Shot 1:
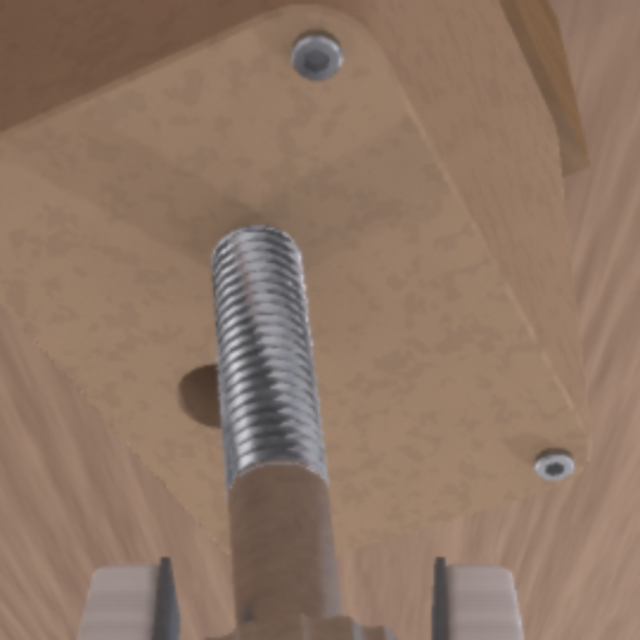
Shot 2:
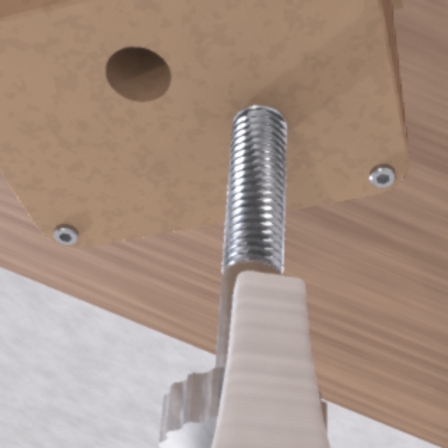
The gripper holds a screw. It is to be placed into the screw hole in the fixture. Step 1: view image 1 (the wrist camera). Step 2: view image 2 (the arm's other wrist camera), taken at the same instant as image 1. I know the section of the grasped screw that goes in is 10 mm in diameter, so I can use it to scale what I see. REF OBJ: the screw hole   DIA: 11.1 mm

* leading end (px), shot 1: (256, 258)
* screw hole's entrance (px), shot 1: (222, 397)
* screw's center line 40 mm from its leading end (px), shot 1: (282, 547)
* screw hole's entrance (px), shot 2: (138, 75)
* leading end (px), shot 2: (260, 123)
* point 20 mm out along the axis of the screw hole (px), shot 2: (126, 155)
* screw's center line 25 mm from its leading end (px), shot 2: (254, 236)
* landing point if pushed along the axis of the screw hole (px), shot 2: (260, 121)
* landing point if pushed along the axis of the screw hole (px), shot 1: (256, 254)
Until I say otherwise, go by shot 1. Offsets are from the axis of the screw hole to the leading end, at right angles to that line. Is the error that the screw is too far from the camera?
No
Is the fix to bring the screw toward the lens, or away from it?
Away from the lens, 22.3 mm.
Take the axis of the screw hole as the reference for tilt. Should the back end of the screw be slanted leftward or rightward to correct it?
It should be slanted leftward.
